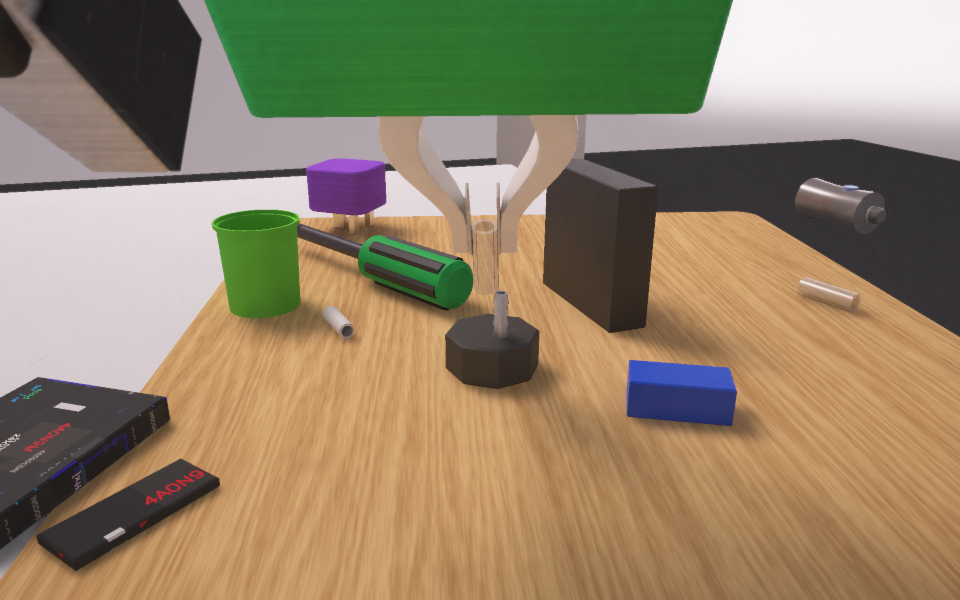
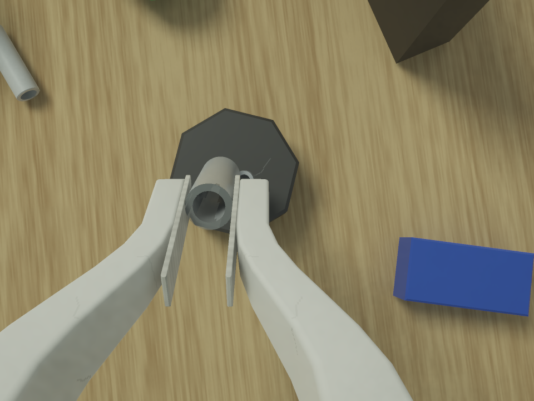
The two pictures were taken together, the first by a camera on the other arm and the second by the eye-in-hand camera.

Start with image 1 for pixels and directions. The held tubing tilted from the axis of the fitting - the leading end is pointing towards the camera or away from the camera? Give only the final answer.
away
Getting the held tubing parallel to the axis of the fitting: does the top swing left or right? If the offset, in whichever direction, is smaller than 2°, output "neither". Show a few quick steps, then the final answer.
Leading end at (486, 287)
20 mm back along its center line: (485, 246)
If it were straight, that would be at (486, 238)
The difference has a component of 1.4 px left
At about 2.62 px/mm, that's 1.4 / 2.62 = 0.5 mm
Its top leans asin(0.5 / 20) = 1° that way, so its leading end points right
=> neither
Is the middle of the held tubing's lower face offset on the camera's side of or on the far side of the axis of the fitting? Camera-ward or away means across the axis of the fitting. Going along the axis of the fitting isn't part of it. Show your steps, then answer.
Leading end at (486, 287), fitting at (501, 292)
Gap along the axis ≈ 1.7 mm
Pushed straight on, it lands at (486, 291)
Its miss has a component of 1.1 px away from the camera
Scale that way ≈ 0.89 px/mm
Offset = 1.1 / 0.89 = 1.2 mm
=> far side
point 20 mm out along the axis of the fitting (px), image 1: (502, 244)
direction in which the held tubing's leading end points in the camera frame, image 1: [0.03, 0.76, 0.65]
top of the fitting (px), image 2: (244, 180)
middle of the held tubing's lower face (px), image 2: (220, 175)
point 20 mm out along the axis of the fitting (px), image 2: (241, 170)
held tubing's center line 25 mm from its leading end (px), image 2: (211, 201)
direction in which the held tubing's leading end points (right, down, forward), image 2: [0.00, -0.26, 0.96]
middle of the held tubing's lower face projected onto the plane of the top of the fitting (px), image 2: (221, 176)
